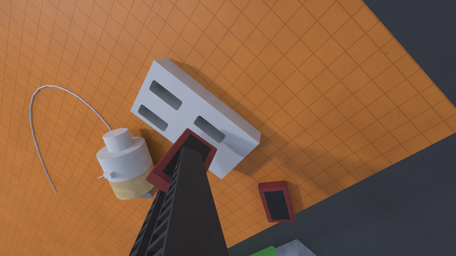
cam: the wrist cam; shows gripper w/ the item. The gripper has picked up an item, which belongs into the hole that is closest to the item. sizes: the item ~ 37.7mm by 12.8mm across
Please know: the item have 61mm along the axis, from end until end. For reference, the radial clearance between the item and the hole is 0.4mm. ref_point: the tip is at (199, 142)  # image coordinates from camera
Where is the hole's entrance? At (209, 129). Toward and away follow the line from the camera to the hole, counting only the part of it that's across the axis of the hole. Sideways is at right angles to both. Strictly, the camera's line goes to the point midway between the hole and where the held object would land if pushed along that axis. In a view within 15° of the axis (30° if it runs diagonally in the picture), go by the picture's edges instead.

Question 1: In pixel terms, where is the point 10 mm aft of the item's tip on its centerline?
(196, 148)
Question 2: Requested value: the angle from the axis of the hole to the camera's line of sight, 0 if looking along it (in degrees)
32°
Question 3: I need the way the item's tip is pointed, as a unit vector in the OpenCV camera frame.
[0.23, -0.51, 0.83]
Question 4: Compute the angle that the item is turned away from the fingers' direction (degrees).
18°
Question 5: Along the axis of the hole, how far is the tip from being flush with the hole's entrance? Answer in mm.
21.1 mm
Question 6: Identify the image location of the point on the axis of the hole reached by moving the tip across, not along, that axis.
(203, 138)
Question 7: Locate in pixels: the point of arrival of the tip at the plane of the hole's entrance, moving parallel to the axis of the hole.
(206, 133)
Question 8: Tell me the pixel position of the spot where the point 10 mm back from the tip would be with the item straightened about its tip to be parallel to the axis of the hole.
(196, 147)
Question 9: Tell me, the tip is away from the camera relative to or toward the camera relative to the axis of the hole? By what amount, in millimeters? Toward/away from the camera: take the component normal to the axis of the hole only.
Away, 5.8 mm
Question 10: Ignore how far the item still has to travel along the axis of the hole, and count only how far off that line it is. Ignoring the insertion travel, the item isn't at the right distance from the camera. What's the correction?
Bring it closer to the camera.
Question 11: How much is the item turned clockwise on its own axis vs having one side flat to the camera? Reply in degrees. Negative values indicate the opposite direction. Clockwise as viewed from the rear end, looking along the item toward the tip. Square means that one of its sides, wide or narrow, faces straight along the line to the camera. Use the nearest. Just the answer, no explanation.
5
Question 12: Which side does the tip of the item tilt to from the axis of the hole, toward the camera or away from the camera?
Toward
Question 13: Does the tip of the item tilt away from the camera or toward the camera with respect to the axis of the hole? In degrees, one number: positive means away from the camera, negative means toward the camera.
-6
